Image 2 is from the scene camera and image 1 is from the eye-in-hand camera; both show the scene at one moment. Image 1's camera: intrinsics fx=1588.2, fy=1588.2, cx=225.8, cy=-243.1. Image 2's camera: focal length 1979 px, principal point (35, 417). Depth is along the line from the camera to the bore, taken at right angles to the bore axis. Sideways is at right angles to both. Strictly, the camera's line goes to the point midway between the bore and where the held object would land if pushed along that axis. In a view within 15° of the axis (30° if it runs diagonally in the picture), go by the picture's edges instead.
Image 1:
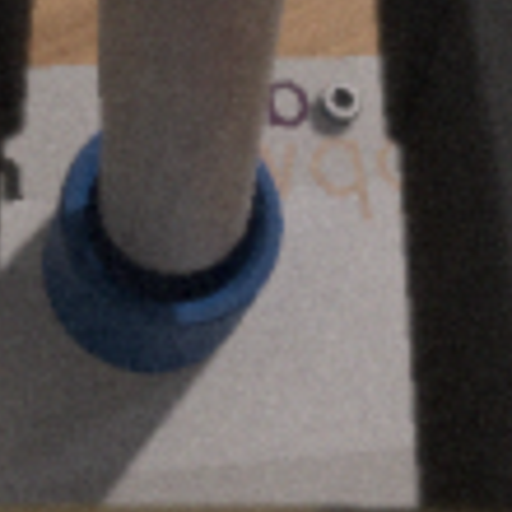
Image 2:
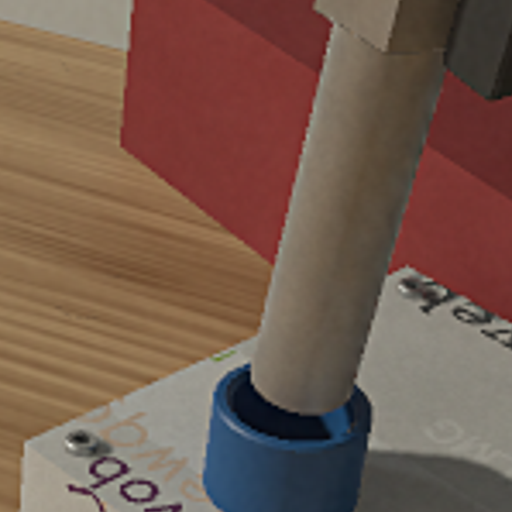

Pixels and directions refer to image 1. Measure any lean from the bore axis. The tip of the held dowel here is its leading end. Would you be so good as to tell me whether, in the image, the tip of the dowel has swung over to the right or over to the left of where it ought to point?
It has swung 8° over to the right.
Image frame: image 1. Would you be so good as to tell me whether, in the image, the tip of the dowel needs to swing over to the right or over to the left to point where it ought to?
It needs to swing 8° over to the left.
